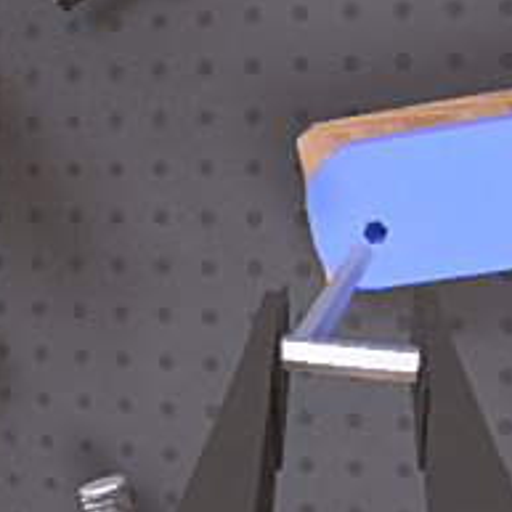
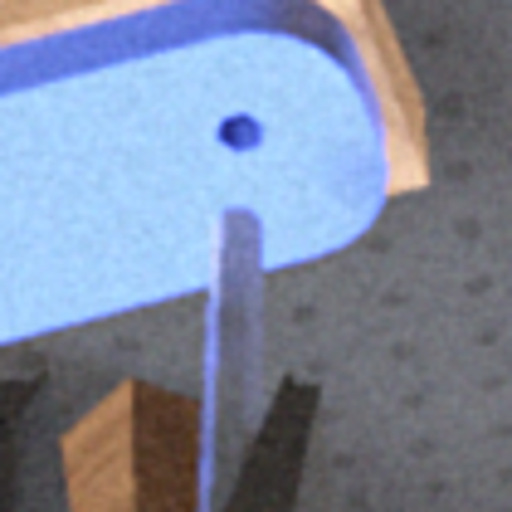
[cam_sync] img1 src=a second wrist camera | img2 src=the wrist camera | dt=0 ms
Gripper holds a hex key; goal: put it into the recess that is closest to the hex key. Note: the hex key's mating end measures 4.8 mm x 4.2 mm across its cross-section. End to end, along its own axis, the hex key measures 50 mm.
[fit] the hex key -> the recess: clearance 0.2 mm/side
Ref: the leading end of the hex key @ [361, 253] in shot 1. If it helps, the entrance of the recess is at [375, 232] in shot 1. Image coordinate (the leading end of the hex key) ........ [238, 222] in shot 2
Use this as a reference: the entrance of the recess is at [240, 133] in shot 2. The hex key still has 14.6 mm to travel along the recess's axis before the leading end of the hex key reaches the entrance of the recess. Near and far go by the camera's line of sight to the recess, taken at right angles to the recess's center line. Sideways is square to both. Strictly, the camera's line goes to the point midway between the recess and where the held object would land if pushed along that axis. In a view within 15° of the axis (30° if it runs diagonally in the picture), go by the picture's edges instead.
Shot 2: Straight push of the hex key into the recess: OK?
Not yet. Roll the hex key 13° anticlockwise, as seen from its tail end. Then push it straight in.
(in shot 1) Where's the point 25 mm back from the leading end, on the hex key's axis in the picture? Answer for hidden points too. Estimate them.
[333, 299]
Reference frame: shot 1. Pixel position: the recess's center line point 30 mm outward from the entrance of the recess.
[345, 280]
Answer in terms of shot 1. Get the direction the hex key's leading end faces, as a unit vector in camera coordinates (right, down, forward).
[0.19, -0.27, 0.94]
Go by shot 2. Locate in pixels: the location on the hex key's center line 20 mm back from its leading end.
[234, 363]
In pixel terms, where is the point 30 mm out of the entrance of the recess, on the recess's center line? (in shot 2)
[234, 327]
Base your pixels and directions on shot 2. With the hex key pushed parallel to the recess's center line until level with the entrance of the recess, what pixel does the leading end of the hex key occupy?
[241, 134]
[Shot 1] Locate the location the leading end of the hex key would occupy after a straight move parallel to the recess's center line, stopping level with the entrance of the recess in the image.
[375, 231]
